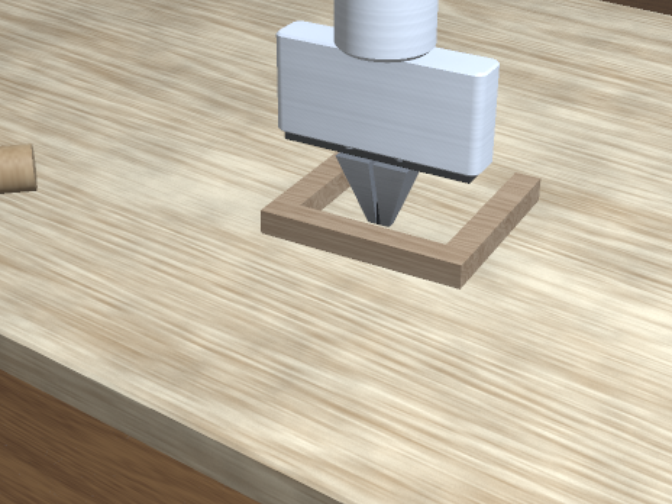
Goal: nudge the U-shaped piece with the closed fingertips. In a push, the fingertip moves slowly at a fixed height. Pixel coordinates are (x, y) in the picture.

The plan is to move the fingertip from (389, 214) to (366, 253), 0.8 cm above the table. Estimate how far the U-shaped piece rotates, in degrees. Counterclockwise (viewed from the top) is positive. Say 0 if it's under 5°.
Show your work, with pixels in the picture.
In the picture, it goes mostly down.
The center of mass is at (393, 215).
The push's line passes through the center of mass.
Pushing down, through the center of mass, slides it with almost no turn.
Answer: 0
